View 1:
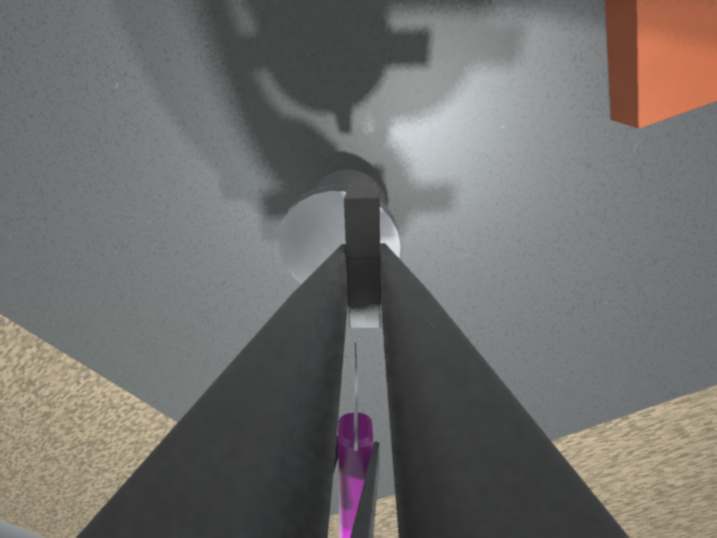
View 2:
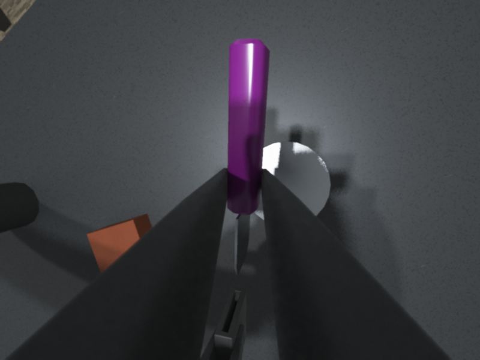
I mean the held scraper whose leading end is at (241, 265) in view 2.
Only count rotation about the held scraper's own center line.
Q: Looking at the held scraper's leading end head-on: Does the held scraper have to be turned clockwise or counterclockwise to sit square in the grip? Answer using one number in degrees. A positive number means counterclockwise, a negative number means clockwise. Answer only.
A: -14
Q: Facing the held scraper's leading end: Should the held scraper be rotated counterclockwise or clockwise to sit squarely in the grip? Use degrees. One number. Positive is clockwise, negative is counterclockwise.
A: +14
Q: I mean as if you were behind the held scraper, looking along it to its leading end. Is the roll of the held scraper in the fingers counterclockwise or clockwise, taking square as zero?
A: clockwise
